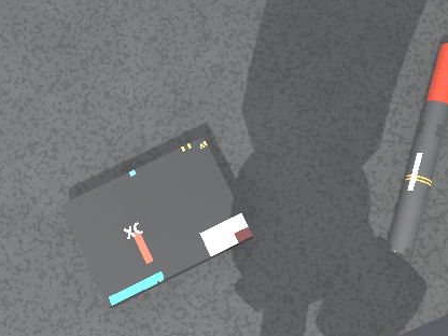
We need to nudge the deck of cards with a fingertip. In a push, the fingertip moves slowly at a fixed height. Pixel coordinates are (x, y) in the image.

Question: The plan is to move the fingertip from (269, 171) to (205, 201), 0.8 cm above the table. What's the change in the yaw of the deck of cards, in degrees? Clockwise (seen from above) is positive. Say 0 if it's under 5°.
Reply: 0
